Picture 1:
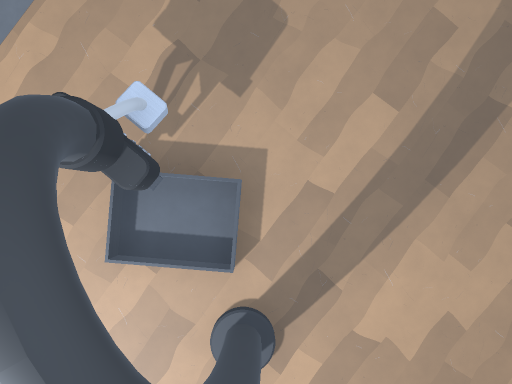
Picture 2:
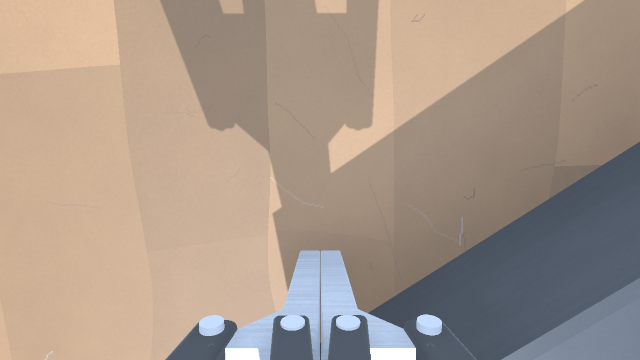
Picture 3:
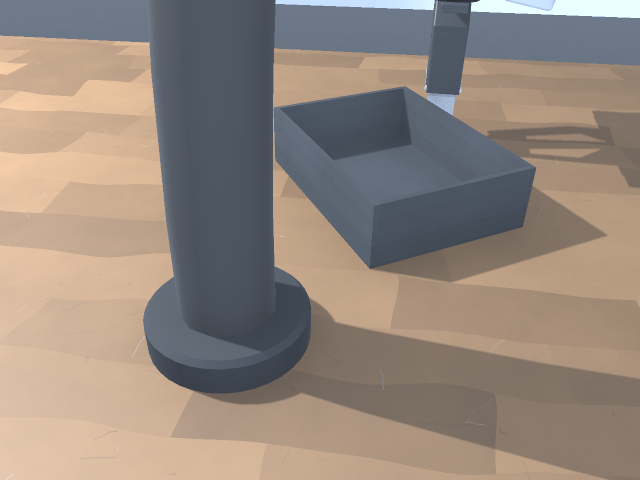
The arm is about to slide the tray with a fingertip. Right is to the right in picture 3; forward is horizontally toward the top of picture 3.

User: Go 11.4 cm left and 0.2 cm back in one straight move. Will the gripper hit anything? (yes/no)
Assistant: yes
